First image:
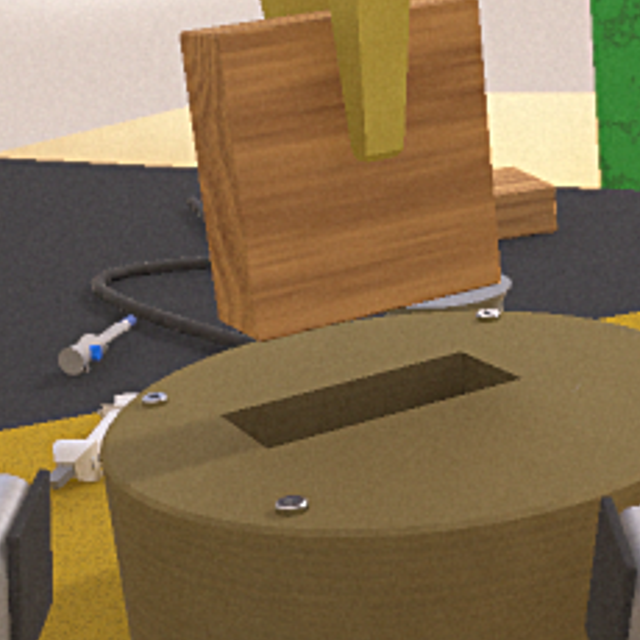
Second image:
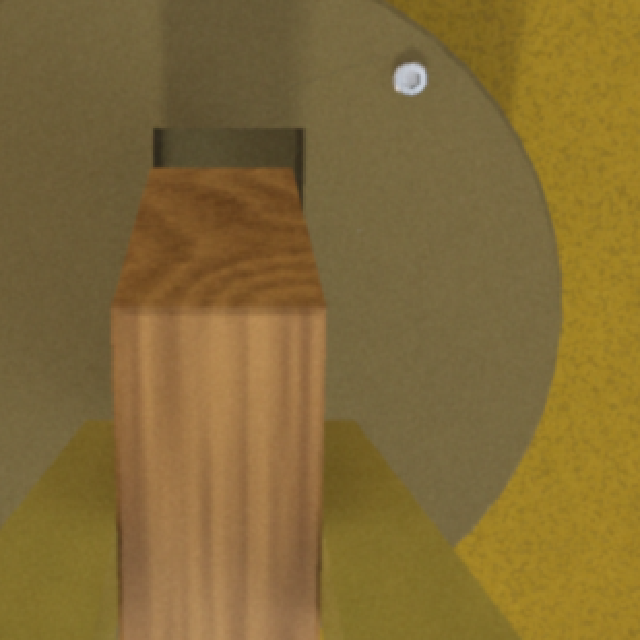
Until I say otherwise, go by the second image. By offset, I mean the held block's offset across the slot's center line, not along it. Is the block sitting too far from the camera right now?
No
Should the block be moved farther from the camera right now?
Yes
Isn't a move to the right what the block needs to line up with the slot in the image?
Yes
